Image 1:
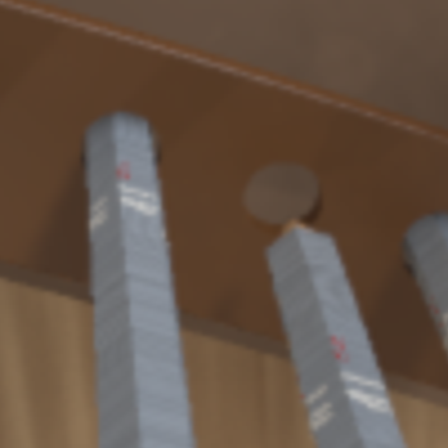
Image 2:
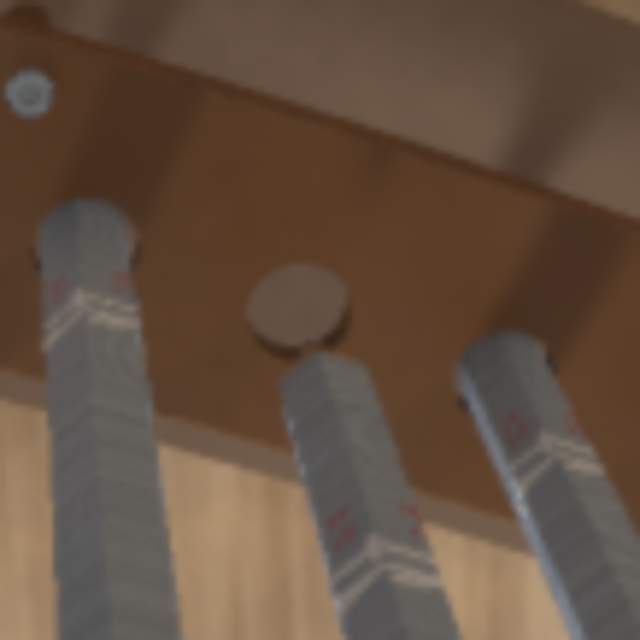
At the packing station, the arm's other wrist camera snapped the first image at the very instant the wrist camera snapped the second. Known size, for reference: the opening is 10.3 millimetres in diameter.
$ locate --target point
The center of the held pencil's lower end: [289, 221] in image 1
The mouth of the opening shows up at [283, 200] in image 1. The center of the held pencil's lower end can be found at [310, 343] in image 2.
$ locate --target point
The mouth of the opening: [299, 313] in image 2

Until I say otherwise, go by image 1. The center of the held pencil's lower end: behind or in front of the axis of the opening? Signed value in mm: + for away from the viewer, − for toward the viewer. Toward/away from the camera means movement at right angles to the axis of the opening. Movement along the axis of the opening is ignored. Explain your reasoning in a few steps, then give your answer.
Image 1: leading end at [289, 221], opening at [283, 200]
Image 2: leading end at [310, 343], opening at [299, 313]
Let g be the gap along the axis, d the offset away from image 1's camera, and s the offset to the right in image 1
s ≈ -0.1 mm
In image 1 it looks 2.8 mm out along the axis: 0.36 g + 0.93 d = 2.8
In image 2 it looks 3.0 mm out along the axis: 0.36 g - 0.93 d = 3.0
Solving: g = 8.1 mm, d = -0.1 mm
So: -0.1
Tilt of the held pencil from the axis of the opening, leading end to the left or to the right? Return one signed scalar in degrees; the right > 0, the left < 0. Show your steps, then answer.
Leading end at [289, 221]
50 mm back along its center line: [344, 398]
If it were straight, that would be at [344, 398]
The difference has a component of 0.1 px to the right
At about 9.9 px/mm, that's 0.1 / 9.9 = 0.0 mm
Its tail end leans asin(0.0 / 50) = 0° that way
So: 0
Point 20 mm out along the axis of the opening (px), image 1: [301, 258]
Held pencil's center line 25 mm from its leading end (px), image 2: [342, 447]
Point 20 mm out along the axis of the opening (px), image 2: [323, 388]
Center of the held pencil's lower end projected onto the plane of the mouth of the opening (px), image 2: [300, 314]
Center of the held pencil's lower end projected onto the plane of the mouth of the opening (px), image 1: [282, 198]
